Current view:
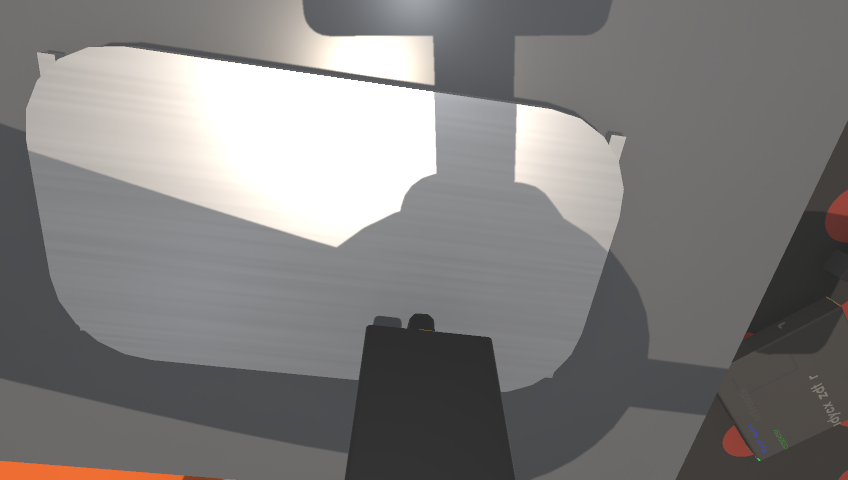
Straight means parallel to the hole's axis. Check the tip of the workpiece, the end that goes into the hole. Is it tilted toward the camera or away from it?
Toward the camera
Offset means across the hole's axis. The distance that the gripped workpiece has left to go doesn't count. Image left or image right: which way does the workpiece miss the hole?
Image right
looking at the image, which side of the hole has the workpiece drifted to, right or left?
right
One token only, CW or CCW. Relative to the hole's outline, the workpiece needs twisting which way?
CW
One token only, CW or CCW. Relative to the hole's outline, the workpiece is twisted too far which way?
CCW
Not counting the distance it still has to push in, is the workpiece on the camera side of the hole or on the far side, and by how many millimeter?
On the camera side, 4.7 mm.
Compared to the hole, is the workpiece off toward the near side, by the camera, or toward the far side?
Toward the near side, 4.7 mm.
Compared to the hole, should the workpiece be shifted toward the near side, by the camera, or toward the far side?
Toward the far side, 4.7 mm.
